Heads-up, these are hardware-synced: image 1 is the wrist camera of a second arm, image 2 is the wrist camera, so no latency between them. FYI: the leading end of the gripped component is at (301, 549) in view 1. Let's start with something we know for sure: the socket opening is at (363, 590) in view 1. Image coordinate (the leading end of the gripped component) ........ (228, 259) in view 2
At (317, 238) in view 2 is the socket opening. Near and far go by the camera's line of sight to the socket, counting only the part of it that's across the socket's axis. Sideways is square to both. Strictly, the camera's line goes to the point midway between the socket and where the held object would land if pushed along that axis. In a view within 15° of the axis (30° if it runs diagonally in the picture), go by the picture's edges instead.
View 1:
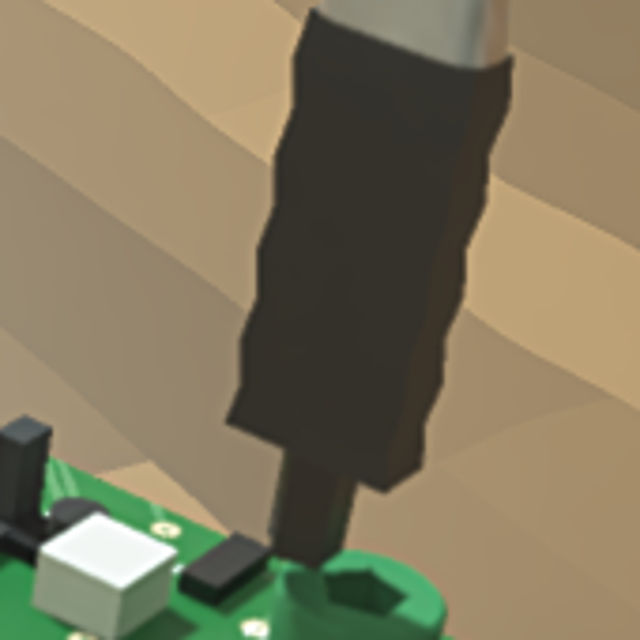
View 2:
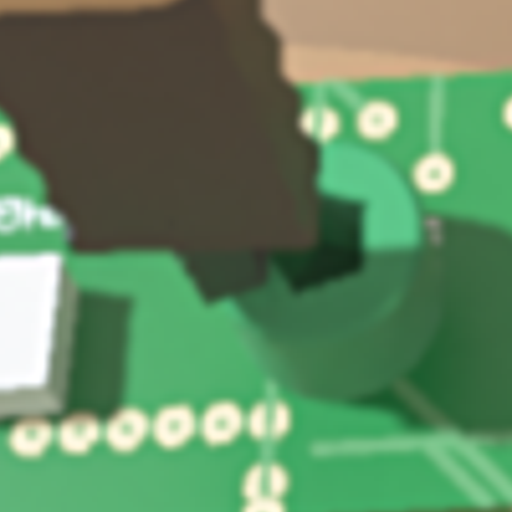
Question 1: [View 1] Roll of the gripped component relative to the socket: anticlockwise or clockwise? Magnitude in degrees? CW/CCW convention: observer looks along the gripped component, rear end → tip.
1.2° clockwise
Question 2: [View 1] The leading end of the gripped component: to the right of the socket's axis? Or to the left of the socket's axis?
left
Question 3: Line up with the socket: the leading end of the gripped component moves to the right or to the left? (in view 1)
right
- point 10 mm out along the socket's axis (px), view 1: (394, 458)
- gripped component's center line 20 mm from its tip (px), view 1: (361, 269)
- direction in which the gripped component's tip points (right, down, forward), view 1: [-0.20, 0.83, 0.53]
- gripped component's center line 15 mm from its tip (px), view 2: (171, 139)
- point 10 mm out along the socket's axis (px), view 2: (286, 160)
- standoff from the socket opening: 2.0 mm
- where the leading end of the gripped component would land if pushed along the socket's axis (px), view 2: (235, 273)
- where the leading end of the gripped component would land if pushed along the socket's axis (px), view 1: (296, 575)
